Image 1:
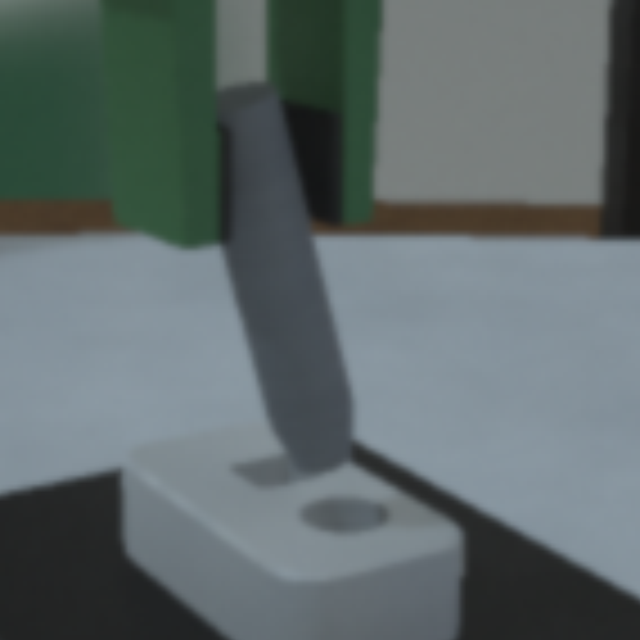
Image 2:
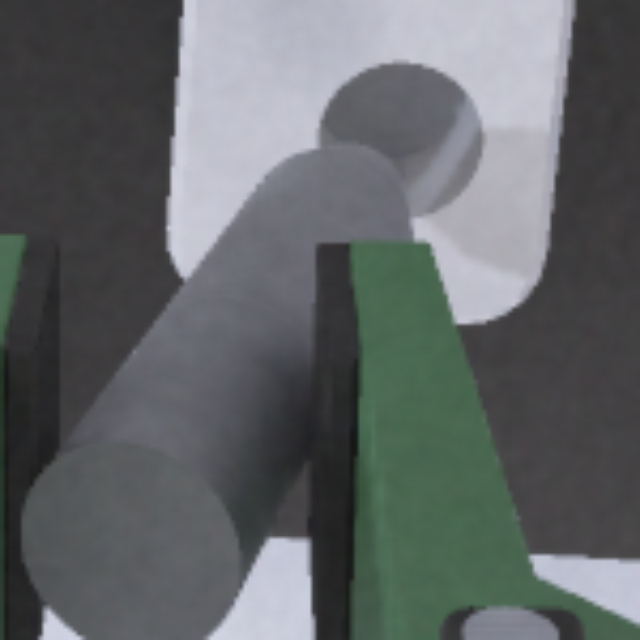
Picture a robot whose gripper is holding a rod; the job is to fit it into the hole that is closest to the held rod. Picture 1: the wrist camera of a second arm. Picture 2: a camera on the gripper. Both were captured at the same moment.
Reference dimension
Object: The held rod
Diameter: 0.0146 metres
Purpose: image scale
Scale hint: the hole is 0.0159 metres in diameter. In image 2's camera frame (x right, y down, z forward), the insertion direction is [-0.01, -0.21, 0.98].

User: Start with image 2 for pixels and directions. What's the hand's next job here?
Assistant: Swing the rod's back end 15° right and 4° farther from the camera, pivoting on its tip. Move the rod 5 mm right. Then guide it straight in.
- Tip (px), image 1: [323, 458]
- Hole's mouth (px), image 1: [344, 514]
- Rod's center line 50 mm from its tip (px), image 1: [252, 183]
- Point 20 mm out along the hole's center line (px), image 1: [346, 404]
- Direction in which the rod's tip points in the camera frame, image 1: [0.22, 0.85, 0.47]
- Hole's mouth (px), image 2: [400, 141]
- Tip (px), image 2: [352, 194]
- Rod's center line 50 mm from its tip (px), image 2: [193, 447]
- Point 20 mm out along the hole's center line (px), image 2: [416, 225]
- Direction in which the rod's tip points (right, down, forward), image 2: [0.26, -0.18, 0.95]
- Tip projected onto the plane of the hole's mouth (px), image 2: [346, 148]
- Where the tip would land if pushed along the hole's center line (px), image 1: [323, 522]
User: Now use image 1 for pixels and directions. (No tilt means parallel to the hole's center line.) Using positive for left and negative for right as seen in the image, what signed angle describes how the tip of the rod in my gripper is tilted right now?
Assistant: -13°
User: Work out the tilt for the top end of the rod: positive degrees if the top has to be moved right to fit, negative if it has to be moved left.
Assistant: +13°
